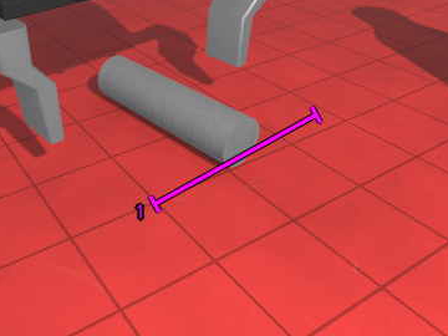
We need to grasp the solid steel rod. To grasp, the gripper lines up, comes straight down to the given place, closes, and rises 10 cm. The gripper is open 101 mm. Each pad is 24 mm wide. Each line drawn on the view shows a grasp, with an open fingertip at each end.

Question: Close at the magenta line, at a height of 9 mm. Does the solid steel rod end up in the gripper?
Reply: Yes
